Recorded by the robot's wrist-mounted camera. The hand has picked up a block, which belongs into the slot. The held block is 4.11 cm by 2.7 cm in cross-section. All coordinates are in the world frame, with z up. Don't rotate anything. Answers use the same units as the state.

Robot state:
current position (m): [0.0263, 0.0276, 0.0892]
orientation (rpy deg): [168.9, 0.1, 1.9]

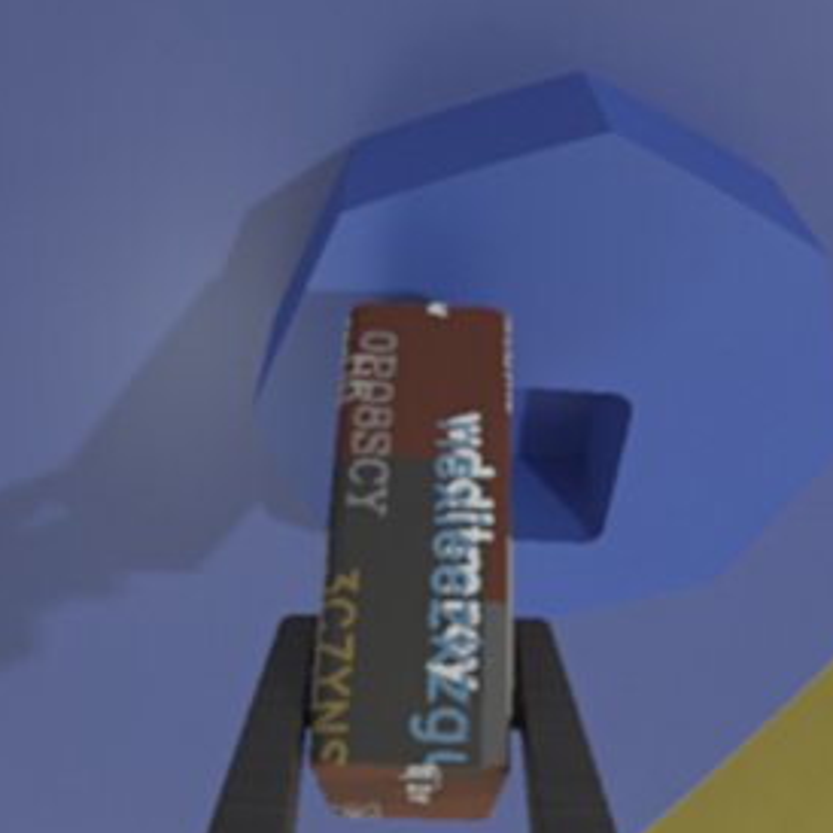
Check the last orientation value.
[168.9, 0.1, 1.9]

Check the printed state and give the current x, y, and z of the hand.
[0.0263, 0.0276, 0.0892]

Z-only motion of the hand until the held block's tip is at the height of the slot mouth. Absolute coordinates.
[0.0263, 0.0276, 0.0762]
